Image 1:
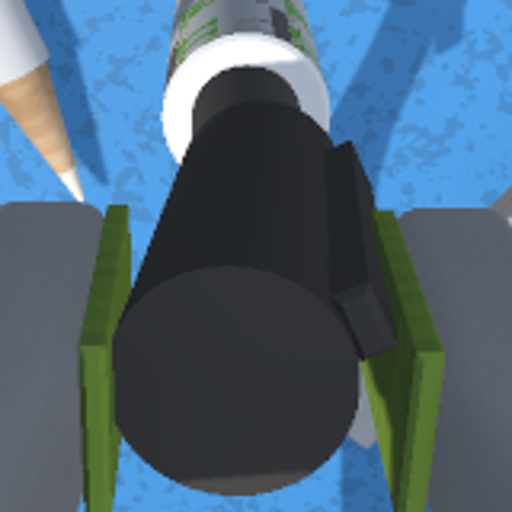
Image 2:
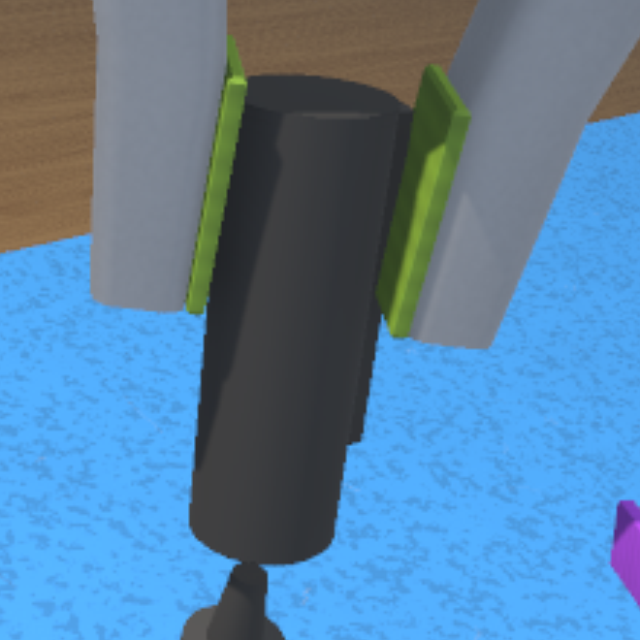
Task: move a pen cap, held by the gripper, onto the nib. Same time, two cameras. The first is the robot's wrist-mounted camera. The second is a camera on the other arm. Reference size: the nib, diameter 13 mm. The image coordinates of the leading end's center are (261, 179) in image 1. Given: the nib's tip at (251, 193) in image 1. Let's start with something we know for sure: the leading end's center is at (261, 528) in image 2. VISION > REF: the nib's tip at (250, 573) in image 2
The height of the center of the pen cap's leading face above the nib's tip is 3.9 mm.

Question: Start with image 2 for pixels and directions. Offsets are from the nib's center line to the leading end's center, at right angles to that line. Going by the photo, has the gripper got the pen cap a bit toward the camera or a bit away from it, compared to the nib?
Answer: A bit away from the camera, 3.1 mm.
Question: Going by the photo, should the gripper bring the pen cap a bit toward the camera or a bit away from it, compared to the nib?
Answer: A bit toward the camera, 3.1 mm.
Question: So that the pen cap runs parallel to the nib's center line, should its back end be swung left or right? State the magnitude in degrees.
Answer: Right, 5.6°
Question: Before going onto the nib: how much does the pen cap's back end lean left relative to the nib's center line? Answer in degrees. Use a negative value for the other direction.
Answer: +5.6
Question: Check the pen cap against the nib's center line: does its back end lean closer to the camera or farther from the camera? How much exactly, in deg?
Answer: Farther, 4.3°
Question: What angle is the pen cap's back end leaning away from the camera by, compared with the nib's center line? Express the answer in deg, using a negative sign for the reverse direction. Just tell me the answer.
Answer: +4.3
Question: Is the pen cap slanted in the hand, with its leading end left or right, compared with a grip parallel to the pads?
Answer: Right
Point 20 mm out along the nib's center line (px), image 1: (257, 282)
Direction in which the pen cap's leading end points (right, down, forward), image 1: [0.10, -0.39, 0.92]
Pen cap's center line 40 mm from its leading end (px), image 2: (306, 151)
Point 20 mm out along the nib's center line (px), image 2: (287, 413)
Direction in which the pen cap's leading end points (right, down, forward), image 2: [-0.07, 0.84, 0.53]
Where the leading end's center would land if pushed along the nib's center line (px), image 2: (254, 556)
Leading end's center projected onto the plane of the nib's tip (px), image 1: (259, 165)
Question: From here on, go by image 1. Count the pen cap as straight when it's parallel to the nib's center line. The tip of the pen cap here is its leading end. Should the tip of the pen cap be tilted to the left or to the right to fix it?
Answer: The tip should be tilted to the left.
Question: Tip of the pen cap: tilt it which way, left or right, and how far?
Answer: 3.8° to the left
